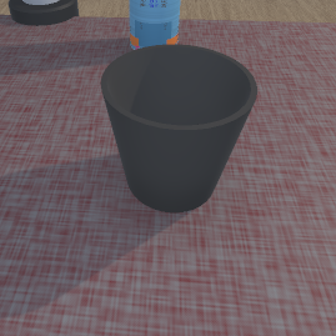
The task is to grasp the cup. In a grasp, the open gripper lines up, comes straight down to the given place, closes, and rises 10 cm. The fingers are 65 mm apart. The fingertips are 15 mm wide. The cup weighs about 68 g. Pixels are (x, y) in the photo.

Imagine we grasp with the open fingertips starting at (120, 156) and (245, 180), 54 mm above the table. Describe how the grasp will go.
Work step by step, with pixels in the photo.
Way in: a finger hits the cup at (122, 111).
Answer: A finger hits the cup on the way in.
